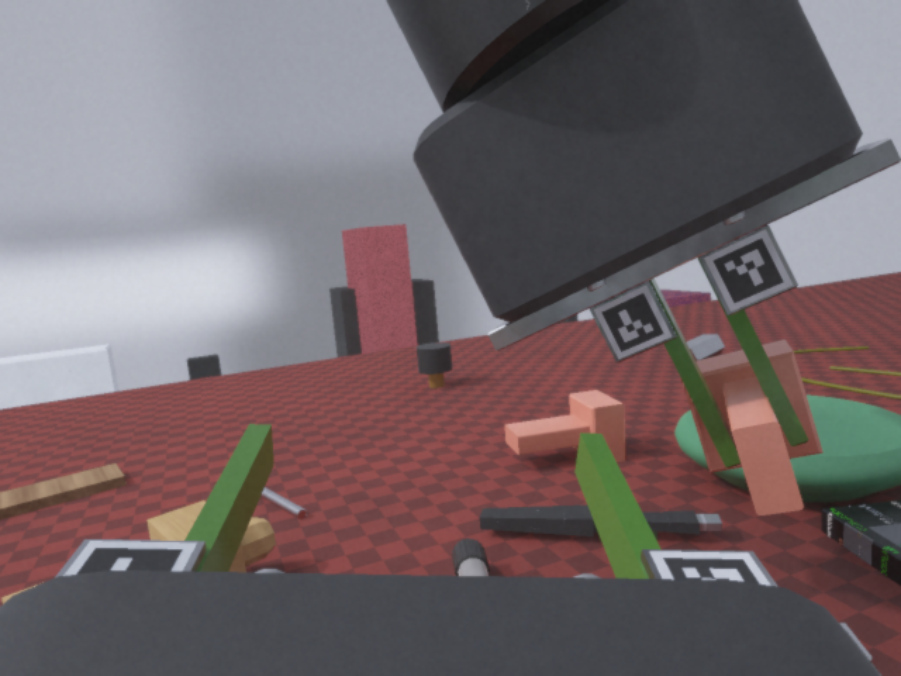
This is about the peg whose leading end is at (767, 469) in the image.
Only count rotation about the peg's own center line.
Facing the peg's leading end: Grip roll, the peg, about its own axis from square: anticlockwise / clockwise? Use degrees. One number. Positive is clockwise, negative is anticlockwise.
9
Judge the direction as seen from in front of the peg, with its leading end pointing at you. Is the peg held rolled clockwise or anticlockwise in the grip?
clockwise
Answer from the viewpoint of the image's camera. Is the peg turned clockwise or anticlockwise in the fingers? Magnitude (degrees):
clockwise, 9°
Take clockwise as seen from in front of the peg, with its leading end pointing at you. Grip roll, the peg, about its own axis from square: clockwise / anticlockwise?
clockwise
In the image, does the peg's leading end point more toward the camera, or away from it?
toward
